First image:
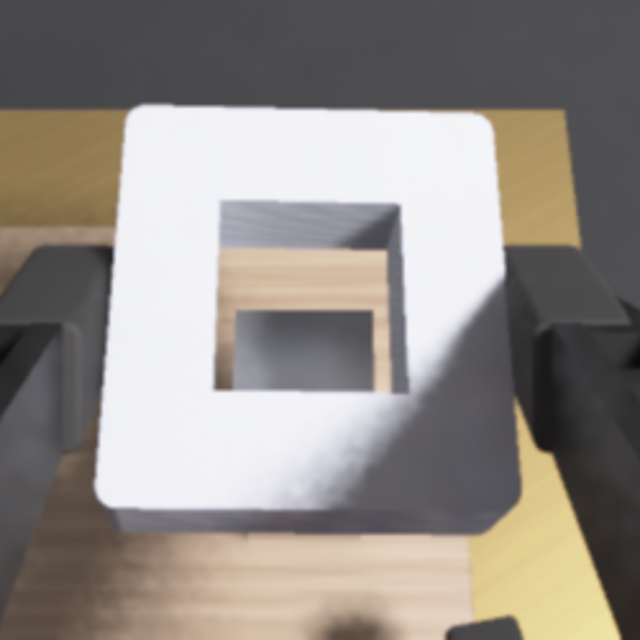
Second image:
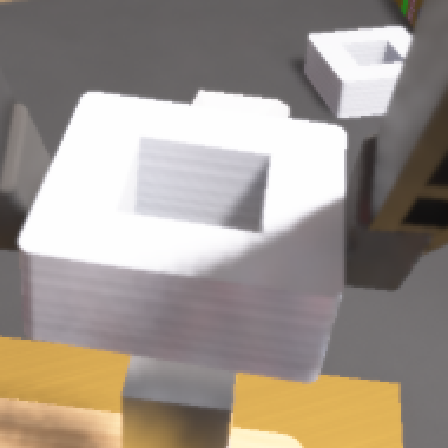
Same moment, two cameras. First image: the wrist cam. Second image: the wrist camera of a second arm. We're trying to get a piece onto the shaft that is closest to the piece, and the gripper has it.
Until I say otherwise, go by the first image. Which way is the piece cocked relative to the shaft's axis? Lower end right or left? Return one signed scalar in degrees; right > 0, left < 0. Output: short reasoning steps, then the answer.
Lower end at x=302, y=335
10 mm back along its center line: x=307, y=309
If it were straight, that would be at x=302, y=309
The difference has a component of 5.3 px right
At about 9.03 px/mm, that's 5.3 / 9.03 = 0.6 mm
Its rear end leans asin(0.6 / 10) = 3° that way, so its lower end points left
So: -3
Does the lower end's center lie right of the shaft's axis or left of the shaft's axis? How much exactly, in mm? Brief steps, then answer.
Lower end at x=302, y=335, shaft at x=304, y=382
Gap along the axis ≈ 21.1 mm
Pushed straight on, it lands at x=302, y=381
Its miss has a component of 1.3 px left
Scale that way ≈ 7.69 px/mm
Offset = 1.3 / 7.69 = 0.2 mm
So: left, 0.2 mm
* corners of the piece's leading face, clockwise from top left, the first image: x=134, y=160, x=468, y=167, x=495, y=536, x=105, y=533
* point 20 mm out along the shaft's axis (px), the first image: x=303, y=338
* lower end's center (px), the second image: x=186, y=268
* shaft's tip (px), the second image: x=183, y=364
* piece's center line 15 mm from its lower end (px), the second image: x=196, y=188
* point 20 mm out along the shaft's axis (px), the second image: x=187, y=274
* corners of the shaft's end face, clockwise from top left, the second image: x=139, y=322, x=241, y=334, x=231, y=410, x=120, y=396
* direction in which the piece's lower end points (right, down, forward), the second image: [-0.06, 0.72, 0.69]
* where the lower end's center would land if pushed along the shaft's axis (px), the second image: x=182, y=363
